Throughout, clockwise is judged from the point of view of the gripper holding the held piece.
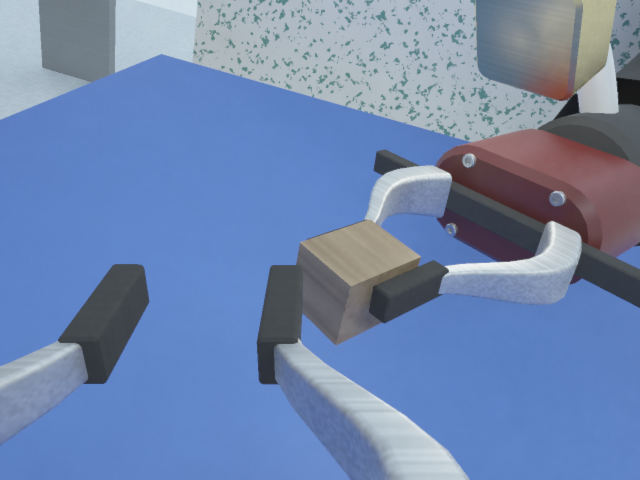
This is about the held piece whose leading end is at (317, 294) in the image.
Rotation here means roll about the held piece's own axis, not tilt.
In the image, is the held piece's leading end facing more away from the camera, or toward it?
toward

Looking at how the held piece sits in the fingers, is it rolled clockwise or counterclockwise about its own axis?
counterclockwise
